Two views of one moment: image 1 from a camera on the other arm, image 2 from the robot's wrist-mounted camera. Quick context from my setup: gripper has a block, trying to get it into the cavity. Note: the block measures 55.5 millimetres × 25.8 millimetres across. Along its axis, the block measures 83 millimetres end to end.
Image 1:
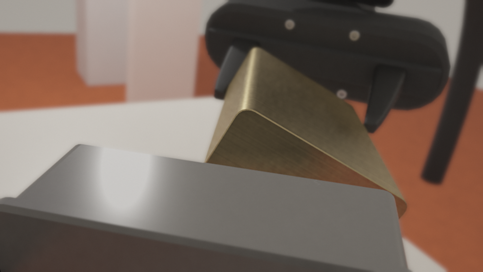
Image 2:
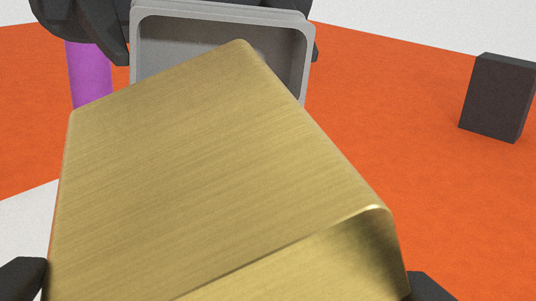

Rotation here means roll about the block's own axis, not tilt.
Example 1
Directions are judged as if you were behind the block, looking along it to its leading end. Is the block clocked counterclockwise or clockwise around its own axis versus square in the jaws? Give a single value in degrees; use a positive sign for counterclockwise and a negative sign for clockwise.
+24
